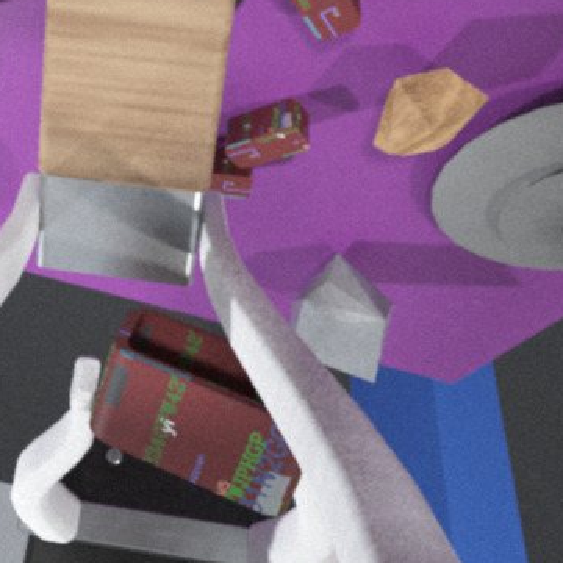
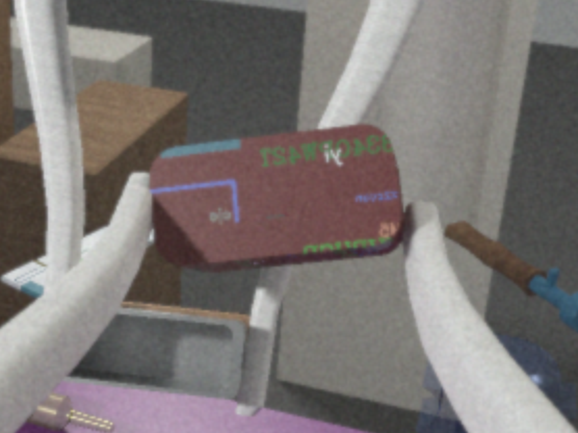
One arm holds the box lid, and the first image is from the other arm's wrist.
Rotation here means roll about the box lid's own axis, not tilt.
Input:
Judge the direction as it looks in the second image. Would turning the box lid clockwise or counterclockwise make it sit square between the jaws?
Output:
Clockwise
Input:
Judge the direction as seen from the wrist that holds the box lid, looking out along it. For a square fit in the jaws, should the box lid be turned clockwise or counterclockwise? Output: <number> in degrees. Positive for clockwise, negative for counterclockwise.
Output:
11
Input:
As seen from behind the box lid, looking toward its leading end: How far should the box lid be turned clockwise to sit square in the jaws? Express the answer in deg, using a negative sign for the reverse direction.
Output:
11
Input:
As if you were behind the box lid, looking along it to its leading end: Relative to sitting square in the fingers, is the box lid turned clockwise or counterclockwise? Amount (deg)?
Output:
Counterclockwise, 11°
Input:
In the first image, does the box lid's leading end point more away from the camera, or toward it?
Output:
Toward
